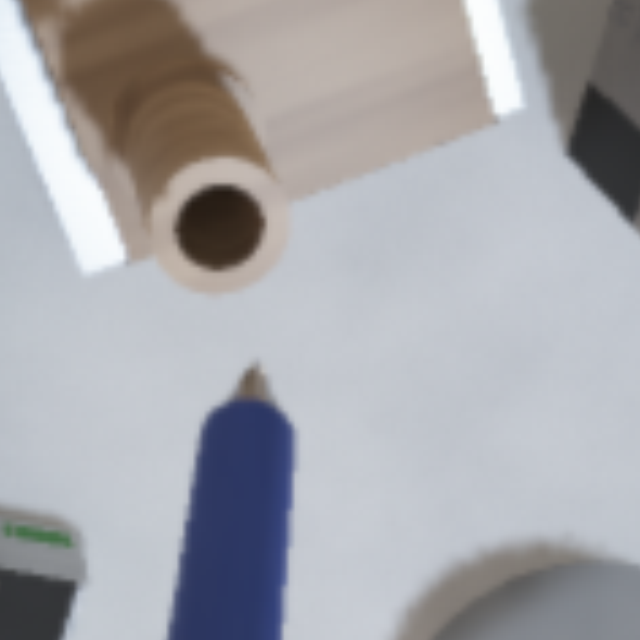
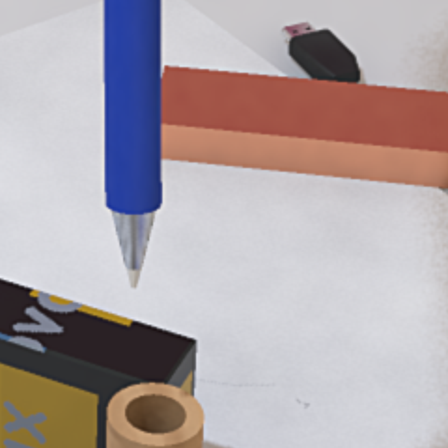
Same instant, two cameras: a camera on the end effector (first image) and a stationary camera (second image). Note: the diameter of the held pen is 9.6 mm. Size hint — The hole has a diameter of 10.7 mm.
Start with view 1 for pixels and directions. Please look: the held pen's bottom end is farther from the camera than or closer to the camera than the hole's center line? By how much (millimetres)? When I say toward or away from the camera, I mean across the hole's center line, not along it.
4.4 mm farther
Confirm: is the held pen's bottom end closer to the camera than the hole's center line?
no
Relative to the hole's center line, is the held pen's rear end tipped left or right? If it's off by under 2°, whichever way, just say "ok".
left
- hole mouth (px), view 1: (219, 227)
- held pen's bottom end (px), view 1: (256, 363)
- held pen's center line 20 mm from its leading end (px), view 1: (245, 462)
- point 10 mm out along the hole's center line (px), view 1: (231, 259)
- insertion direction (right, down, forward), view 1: [-0.12, -0.52, 0.85]
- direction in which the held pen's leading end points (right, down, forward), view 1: [0.09, -0.57, 0.82]
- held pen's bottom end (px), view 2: (133, 287)
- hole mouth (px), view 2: (155, 413)
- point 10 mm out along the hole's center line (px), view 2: (157, 370)
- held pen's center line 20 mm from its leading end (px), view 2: (133, 181)
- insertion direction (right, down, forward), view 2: [0.07, 0.85, 0.52]
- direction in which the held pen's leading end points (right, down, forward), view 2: [0.07, 0.94, 0.33]
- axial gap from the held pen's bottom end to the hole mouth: 27.8 mm
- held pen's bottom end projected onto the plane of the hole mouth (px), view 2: (129, 411)
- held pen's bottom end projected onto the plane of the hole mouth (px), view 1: (220, 264)
